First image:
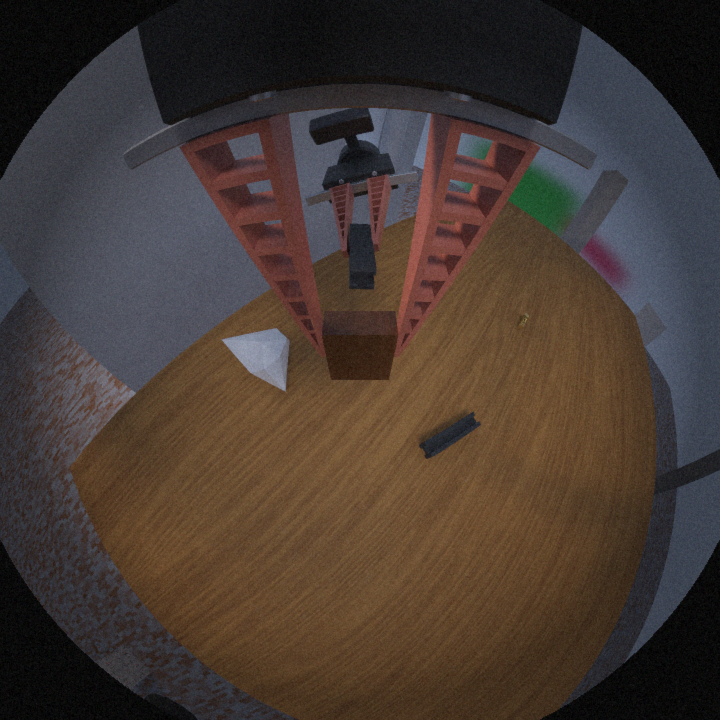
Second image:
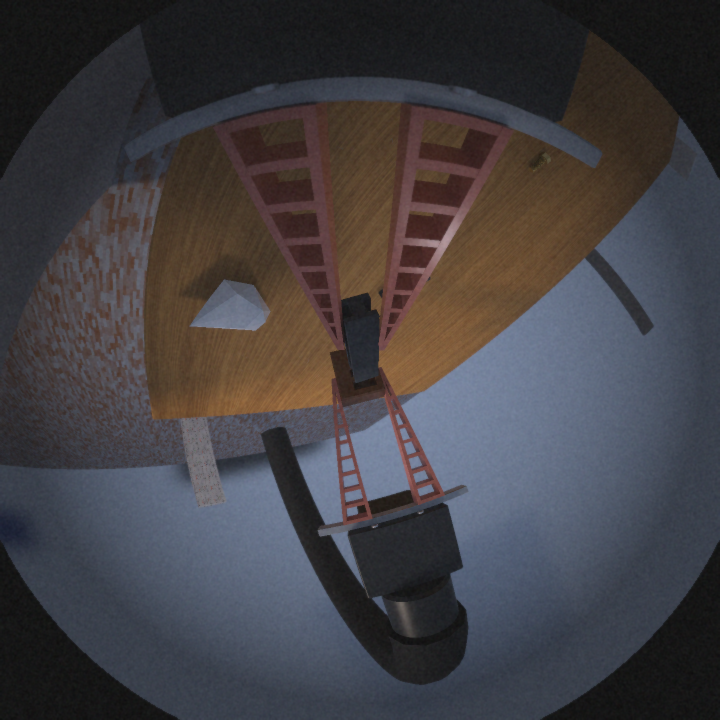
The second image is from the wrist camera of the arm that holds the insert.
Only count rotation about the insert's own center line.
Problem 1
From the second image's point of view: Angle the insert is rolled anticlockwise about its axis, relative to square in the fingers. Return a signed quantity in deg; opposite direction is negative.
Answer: 19

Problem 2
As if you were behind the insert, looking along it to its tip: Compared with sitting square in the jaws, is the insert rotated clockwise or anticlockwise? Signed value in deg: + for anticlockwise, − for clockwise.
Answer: 19

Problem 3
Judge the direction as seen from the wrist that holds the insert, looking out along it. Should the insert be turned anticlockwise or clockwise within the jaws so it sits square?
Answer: clockwise

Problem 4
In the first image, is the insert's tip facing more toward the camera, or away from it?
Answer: toward
